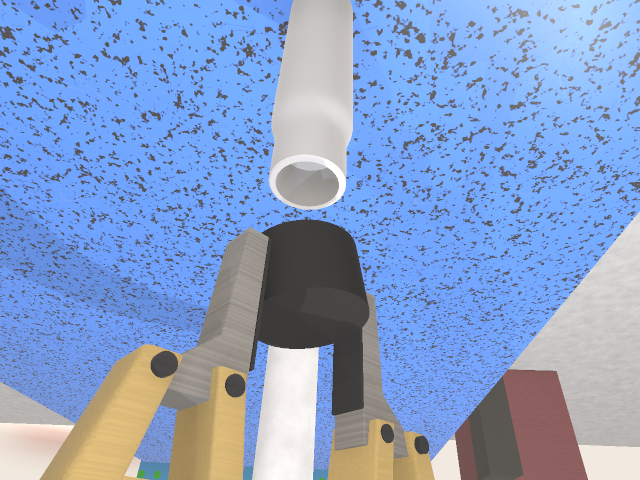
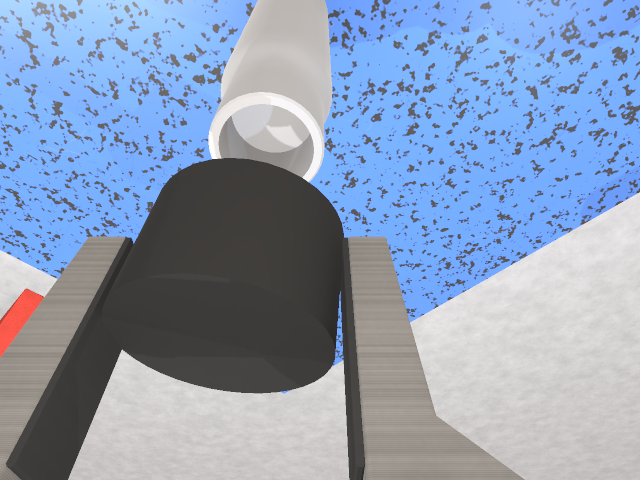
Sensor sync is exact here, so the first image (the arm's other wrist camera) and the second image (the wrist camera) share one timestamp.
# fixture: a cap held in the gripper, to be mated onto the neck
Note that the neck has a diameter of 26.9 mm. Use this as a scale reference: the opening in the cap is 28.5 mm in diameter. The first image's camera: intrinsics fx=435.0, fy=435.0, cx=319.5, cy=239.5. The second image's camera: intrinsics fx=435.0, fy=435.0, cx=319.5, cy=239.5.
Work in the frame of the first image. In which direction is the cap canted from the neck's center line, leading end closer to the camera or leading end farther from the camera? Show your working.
If it were straight, the cap would be seen about 55° from end-on
It's seen about 53° from end-on
Its rear end leans 55 - 53 = 2° closer to the camera, so its leading end points farther from the camera
Answer: Farther
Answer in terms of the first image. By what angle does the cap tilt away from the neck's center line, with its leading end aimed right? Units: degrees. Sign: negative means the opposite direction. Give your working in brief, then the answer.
Leading end at (301, 255)
20 mm back along its center line: (307, 313)
If it were straight, that would be at (296, 315)
The difference has a component of 11.0 px right
At about 3.63 px/mm, that's 11.0 / 3.63 = 3.0 mm
Its rear end leans asin(3.0 / 20) = 9° that way, so its leading end points left
Answer: -9
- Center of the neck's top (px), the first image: (307, 185)
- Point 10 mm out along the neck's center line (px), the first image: (305, 206)
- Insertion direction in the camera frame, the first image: [0.04, -0.80, 0.60]
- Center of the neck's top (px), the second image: (266, 149)
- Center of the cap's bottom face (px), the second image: (251, 232)
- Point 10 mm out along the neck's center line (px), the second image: (262, 172)
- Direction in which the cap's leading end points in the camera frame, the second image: [0.09, -0.74, 0.67]
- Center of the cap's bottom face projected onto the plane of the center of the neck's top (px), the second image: (266, 150)
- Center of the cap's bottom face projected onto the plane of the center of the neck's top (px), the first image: (307, 184)
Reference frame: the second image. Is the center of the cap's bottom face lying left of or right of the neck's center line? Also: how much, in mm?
0.1 mm right
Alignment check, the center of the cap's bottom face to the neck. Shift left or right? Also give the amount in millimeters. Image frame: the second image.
0.1 mm left
